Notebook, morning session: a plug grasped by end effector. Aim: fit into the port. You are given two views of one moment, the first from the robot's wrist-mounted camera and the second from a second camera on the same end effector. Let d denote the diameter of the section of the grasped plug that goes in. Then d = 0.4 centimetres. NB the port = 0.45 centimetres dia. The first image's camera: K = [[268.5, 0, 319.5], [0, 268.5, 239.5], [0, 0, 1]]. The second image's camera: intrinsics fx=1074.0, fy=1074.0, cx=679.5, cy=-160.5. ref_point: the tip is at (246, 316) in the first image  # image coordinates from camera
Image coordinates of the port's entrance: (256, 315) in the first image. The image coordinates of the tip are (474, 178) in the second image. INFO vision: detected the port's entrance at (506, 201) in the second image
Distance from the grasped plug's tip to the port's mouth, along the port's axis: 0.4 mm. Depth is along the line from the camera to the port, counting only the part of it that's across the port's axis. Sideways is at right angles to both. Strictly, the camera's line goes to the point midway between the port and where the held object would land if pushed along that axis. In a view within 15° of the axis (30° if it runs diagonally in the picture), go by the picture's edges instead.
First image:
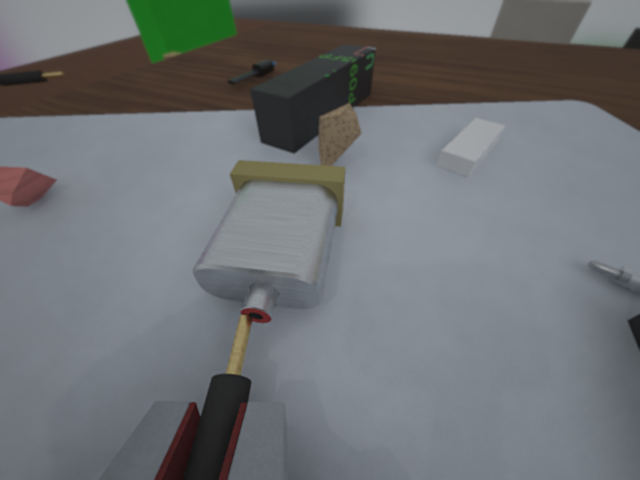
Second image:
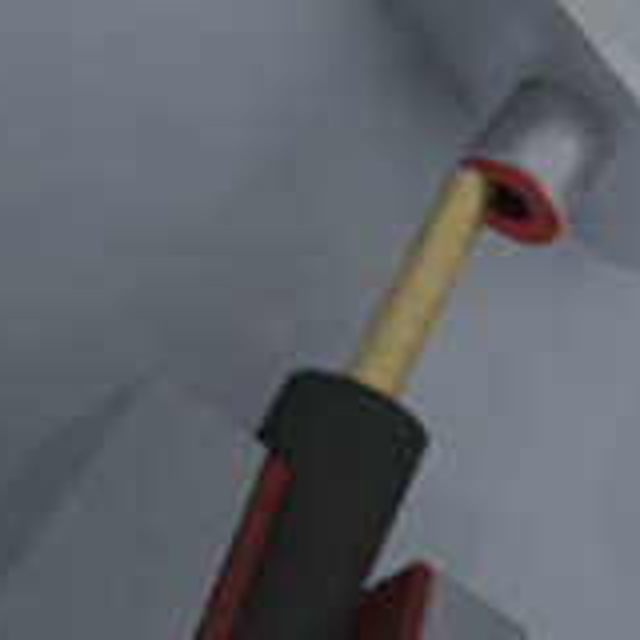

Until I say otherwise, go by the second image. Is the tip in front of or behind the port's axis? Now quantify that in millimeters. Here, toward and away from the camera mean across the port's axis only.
1 mm in front
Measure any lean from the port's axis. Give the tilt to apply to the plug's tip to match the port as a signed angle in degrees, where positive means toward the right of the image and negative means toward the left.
+9°
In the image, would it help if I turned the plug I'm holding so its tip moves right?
Yes
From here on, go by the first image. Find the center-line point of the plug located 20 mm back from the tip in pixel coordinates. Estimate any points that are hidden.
(229, 389)
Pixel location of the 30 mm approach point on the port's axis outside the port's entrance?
(214, 438)
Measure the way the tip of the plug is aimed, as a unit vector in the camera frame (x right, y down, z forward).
[0.01, -0.70, 0.72]
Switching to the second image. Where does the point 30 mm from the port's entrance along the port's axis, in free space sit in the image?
(220, 612)
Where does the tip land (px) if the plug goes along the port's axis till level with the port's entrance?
(477, 174)
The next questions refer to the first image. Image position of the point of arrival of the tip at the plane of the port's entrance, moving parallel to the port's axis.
(246, 315)
